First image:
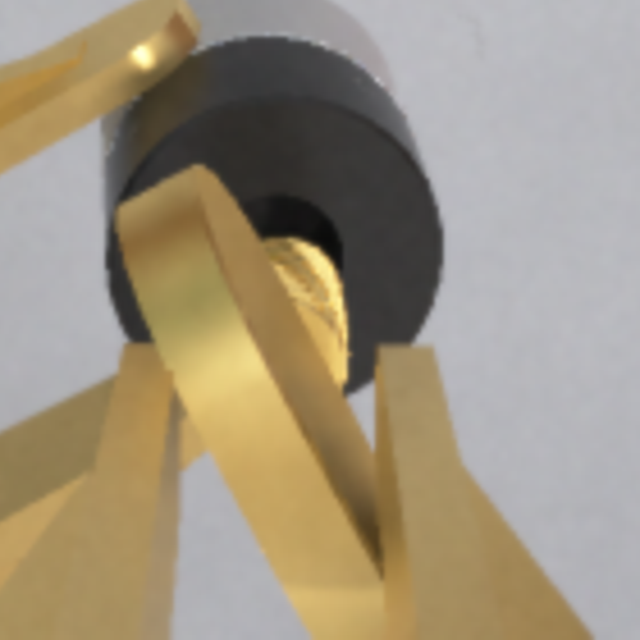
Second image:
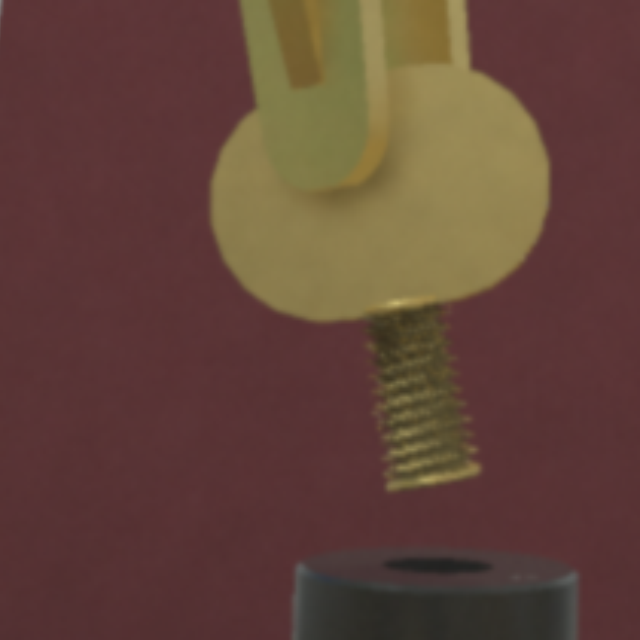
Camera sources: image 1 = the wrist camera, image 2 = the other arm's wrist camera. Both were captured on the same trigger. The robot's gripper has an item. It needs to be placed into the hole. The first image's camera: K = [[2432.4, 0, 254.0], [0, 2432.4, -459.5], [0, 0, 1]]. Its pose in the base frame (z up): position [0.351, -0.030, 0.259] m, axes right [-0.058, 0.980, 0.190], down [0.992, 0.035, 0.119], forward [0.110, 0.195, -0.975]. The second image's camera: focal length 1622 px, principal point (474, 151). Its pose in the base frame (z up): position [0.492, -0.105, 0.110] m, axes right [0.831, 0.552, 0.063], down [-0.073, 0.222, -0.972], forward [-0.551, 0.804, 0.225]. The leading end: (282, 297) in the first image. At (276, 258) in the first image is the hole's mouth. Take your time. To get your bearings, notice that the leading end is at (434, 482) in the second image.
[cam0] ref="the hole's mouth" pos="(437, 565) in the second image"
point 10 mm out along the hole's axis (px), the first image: (289, 329)
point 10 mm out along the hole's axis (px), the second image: (441, 439)
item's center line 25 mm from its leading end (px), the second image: (379, 179)
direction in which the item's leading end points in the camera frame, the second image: [0.18, 0.97, -0.13]
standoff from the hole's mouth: 0.7 cm
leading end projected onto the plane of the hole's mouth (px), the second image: (431, 565)
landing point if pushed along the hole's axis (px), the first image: (273, 252)
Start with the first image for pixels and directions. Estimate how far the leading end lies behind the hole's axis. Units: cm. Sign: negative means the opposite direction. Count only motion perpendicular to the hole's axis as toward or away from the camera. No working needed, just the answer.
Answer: 0.0
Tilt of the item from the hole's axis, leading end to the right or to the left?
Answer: right
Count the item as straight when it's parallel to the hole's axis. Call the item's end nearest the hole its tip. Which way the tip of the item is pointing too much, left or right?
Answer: It points too much to the right.
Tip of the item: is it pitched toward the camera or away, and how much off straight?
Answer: Away, 12°
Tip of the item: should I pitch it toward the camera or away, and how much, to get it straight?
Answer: Toward, 12°
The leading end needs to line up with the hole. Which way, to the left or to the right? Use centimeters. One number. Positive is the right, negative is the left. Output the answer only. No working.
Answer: 0.0
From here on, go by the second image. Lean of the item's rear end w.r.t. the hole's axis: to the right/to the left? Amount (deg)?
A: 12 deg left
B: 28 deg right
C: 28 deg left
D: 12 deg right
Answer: A
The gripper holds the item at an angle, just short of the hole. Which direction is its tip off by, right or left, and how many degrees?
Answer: Right, 12 degrees
